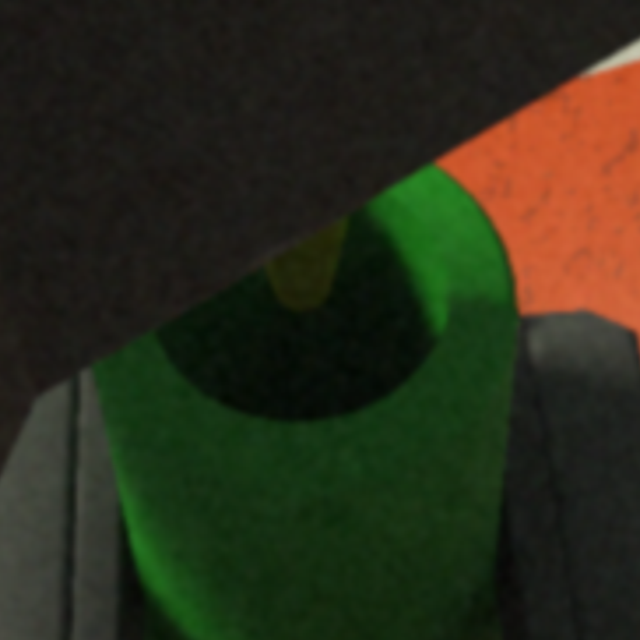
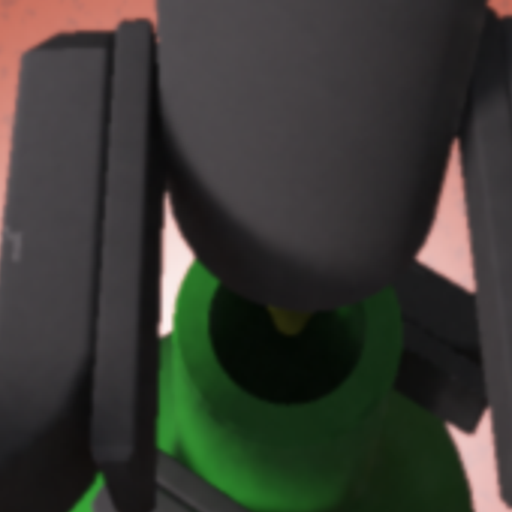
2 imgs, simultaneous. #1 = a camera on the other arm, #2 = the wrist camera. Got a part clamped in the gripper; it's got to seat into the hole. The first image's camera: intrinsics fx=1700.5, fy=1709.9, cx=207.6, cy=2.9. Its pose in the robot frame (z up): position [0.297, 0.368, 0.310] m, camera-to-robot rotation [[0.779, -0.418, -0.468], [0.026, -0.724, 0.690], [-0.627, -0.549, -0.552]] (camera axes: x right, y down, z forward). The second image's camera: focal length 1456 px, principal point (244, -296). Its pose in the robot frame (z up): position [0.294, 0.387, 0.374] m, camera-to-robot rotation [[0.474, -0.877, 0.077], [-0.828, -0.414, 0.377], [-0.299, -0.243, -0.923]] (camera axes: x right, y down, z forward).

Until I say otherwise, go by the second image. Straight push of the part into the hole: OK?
Yes. It's lined up and straight, so guide it straight in.

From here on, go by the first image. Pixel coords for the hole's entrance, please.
(297, 287)

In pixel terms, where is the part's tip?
(302, 287)

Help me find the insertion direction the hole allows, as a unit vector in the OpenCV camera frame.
[0.08, 0.69, 0.72]

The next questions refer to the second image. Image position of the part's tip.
(289, 320)

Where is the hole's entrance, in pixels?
(287, 322)

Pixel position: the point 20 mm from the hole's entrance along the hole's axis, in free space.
(300, 195)

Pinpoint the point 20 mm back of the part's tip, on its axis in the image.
(301, 193)

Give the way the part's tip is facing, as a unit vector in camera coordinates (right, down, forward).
[-0.01, 0.69, 0.72]

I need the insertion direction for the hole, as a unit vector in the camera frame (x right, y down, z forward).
[-0.02, 0.70, 0.72]

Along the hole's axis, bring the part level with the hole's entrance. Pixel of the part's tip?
(289, 320)

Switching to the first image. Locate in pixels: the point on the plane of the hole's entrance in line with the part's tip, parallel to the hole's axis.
(302, 290)
